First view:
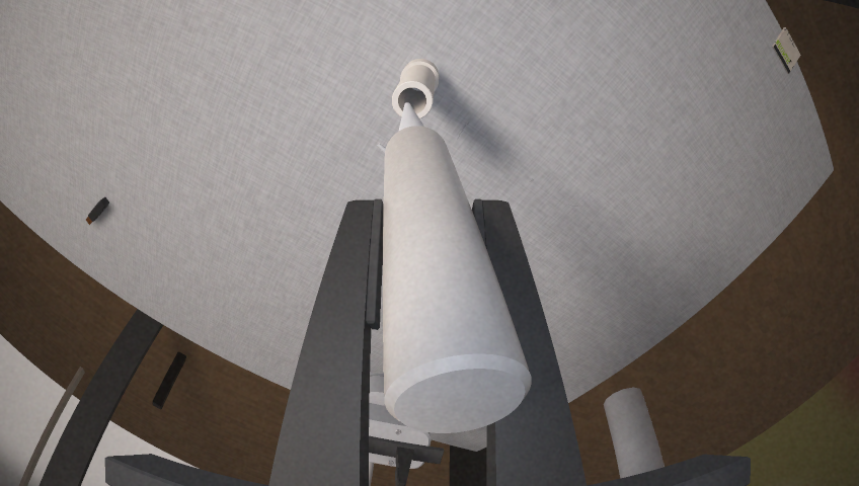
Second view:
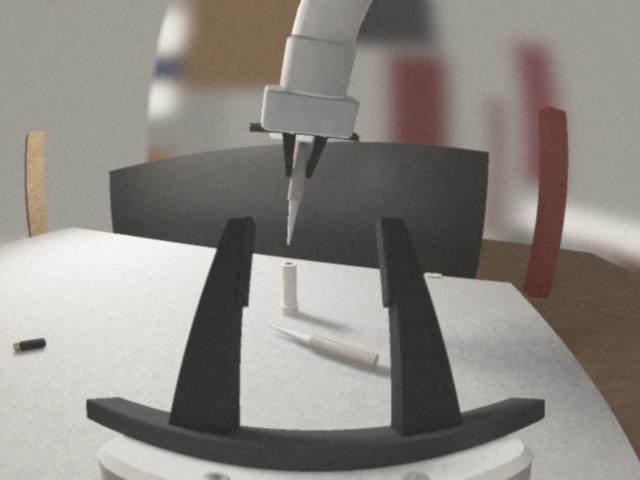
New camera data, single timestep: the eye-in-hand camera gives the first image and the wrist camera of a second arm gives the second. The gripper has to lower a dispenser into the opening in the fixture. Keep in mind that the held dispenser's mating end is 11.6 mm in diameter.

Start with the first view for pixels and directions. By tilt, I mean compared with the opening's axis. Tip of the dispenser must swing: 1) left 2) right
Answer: 2
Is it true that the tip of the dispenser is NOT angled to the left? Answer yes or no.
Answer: no
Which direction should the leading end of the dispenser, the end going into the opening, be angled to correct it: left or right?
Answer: right
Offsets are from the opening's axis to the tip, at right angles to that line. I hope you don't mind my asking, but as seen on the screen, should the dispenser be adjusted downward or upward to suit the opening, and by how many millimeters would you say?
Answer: Downward, 3.8 mm
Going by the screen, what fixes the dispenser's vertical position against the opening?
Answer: Bring it lower
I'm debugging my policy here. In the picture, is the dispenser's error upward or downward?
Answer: Upward
